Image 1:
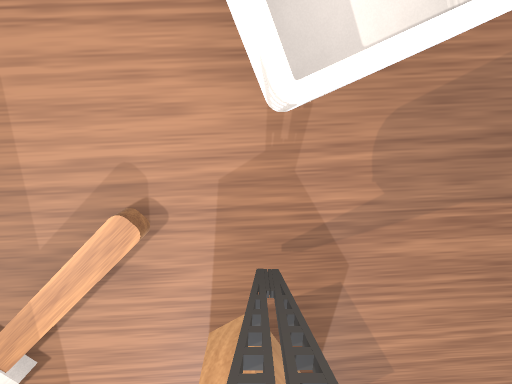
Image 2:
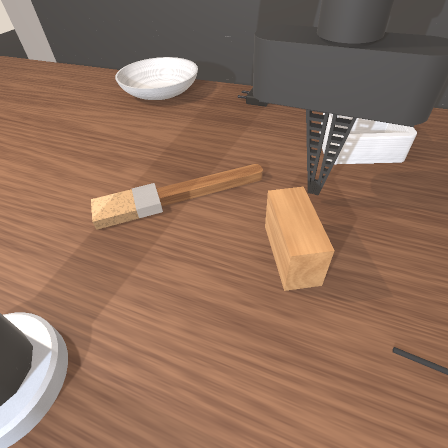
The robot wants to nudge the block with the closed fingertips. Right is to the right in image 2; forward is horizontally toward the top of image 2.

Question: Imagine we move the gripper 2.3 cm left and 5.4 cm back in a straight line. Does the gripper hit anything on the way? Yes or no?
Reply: Yes
